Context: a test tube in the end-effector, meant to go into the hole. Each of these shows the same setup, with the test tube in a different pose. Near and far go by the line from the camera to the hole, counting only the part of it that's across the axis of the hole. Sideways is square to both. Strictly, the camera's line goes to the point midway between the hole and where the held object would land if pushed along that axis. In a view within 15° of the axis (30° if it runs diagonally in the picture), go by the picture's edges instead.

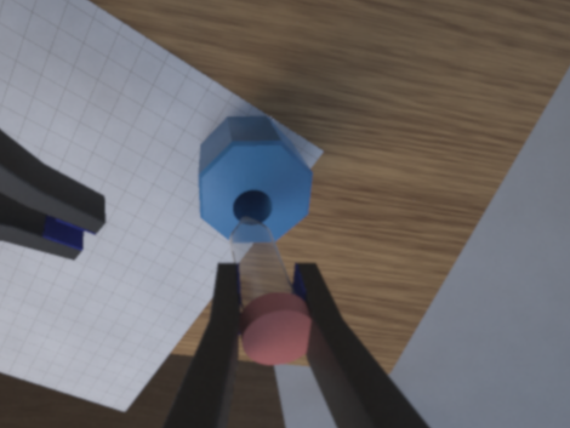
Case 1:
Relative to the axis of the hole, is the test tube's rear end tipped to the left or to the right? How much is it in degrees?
3° right

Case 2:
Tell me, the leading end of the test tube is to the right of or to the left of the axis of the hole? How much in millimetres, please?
5.1 mm left

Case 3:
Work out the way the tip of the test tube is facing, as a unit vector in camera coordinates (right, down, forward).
[-0.09, -0.46, 0.88]

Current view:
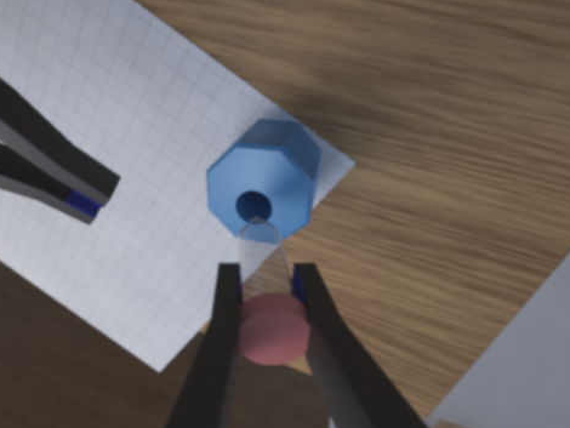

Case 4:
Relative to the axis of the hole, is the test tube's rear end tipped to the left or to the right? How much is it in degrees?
16° right

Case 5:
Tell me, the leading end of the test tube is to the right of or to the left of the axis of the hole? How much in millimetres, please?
4.2 mm right

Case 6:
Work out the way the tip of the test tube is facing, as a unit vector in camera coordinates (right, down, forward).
[0.00, -0.47, 0.88]

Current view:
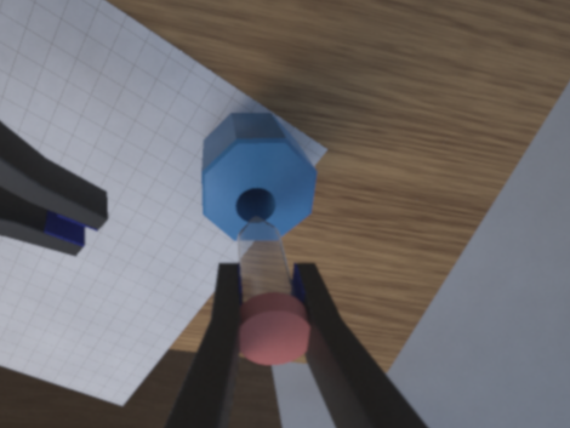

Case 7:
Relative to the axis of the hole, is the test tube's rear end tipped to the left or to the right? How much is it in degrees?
2° left

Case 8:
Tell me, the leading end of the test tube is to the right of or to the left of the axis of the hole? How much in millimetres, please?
1.6 mm left

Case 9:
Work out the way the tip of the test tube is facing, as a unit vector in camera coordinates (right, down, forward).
[0.00, -0.47, 0.88]

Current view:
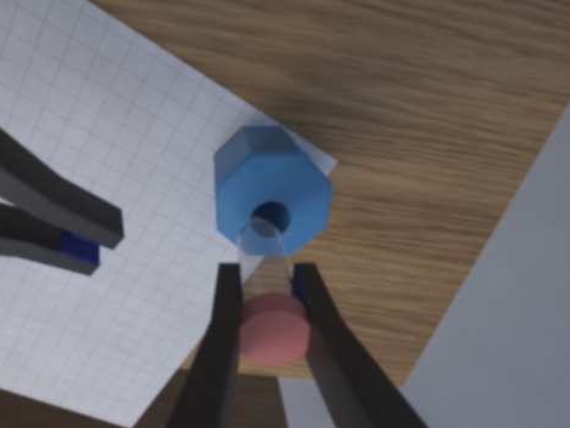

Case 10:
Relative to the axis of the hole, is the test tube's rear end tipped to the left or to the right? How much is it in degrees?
3° left

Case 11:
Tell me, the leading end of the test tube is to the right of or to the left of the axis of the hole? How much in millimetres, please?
7.4 mm left

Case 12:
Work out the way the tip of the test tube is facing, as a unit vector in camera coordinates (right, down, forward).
[0.00, -0.47, 0.88]

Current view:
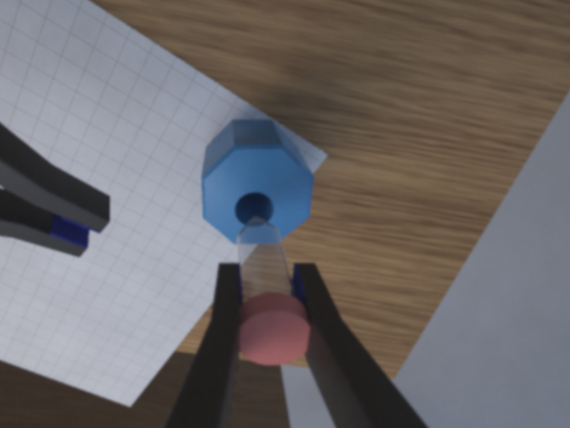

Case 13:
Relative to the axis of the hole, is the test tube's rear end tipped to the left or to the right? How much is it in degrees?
0°

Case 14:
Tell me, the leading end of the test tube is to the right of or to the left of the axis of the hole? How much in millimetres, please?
0.0 mm

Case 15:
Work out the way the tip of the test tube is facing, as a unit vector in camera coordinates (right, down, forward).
[0.00, -0.47, 0.88]

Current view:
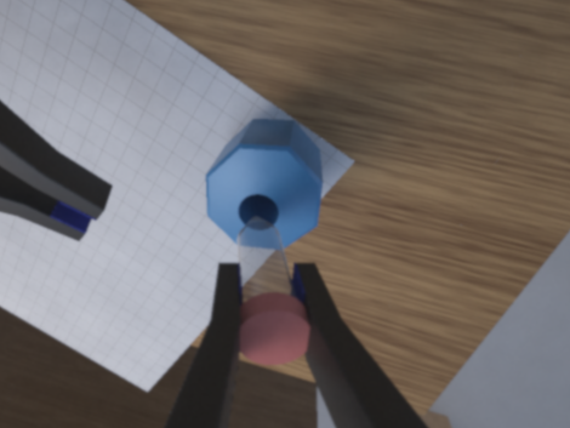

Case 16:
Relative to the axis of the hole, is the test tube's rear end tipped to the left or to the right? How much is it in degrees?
11° right

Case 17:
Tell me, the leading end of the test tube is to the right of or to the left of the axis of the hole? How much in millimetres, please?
0.1 mm left

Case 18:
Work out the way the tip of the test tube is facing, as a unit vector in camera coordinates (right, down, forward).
[0.00, -0.47, 0.88]
